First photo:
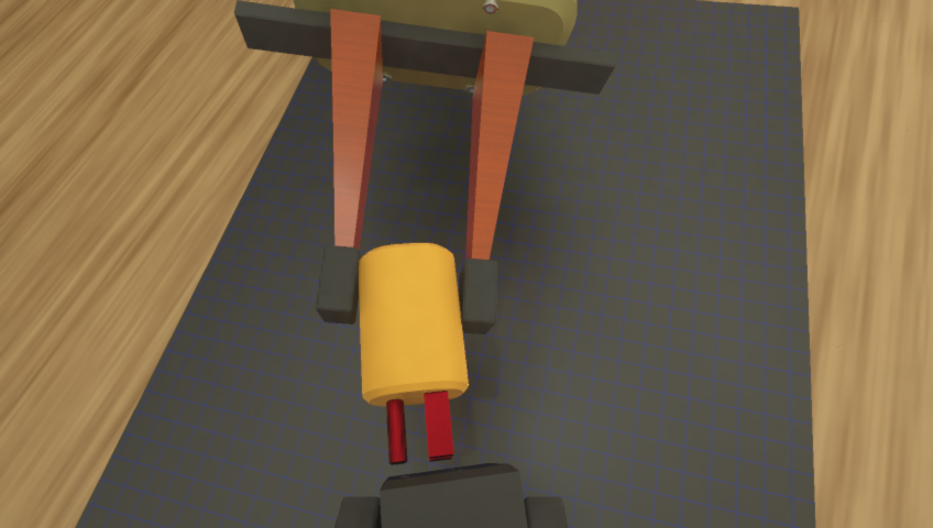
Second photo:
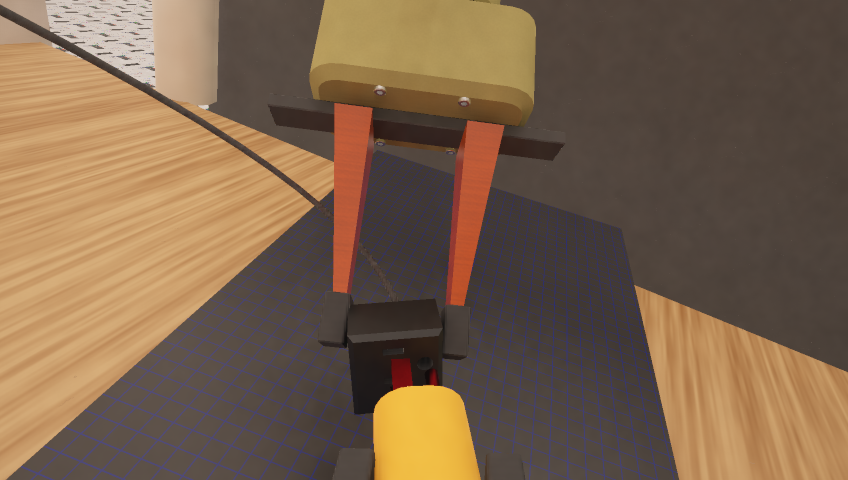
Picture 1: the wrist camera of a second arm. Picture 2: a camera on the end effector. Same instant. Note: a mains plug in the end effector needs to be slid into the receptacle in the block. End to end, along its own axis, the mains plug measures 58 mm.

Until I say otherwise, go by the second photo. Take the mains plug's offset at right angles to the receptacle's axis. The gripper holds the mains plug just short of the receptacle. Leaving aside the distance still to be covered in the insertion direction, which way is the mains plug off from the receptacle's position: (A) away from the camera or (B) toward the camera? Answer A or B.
A
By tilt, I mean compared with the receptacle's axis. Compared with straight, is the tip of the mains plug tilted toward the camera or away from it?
The tip is tilted 3.7° toward the camera.
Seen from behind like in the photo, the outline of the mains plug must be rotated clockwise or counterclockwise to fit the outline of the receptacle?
counterclockwise
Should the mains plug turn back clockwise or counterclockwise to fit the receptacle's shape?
counterclockwise
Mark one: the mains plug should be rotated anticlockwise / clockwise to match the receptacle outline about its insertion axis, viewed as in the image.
anticlockwise
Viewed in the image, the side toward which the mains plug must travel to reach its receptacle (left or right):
Left
